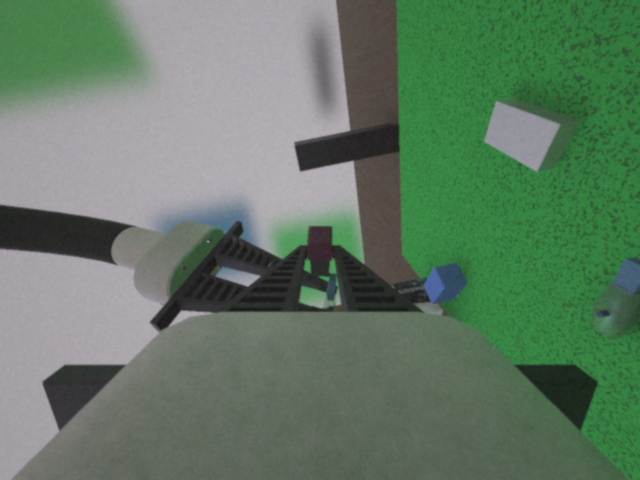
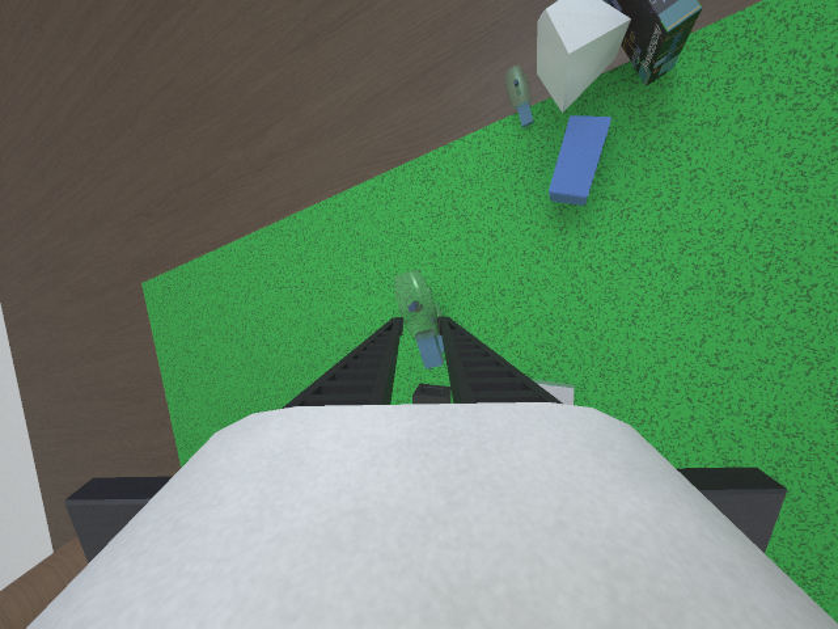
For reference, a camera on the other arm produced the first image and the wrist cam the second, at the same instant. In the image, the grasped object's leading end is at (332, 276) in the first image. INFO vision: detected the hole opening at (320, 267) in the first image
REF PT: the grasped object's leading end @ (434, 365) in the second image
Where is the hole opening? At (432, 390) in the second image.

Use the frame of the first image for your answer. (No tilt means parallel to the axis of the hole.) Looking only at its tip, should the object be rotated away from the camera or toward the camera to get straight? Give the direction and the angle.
Toward the camera, 16°

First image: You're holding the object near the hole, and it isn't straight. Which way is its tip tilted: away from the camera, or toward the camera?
away

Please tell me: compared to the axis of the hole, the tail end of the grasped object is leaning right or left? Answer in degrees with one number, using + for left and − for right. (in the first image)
5

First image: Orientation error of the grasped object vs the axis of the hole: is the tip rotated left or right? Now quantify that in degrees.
right, 5°

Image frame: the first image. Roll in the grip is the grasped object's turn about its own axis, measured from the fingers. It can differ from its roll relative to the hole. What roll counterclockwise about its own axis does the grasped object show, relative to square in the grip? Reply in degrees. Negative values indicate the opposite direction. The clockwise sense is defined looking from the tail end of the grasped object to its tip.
-13
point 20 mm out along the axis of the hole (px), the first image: (320, 283)
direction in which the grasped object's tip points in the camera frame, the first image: [0.08, -0.88, -0.47]
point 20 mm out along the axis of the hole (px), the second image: (432, 353)
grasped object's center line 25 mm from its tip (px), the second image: (421, 322)
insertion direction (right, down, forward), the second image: [0.01, 0.97, 0.23]
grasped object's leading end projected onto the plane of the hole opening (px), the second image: (434, 382)
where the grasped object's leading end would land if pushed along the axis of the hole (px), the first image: (333, 268)
